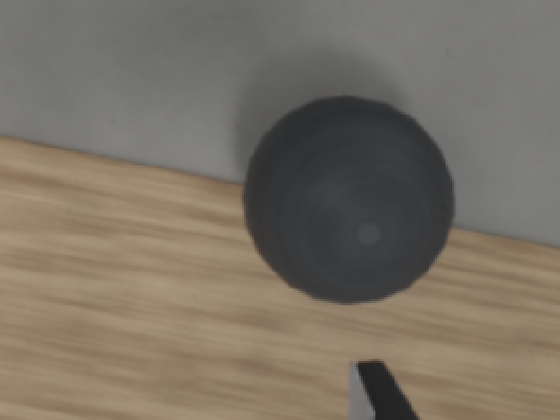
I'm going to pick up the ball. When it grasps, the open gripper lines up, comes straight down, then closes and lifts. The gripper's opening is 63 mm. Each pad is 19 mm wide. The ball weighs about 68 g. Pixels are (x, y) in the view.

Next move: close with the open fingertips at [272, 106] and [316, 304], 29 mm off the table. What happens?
It's held firmly, and lifts cleanly.
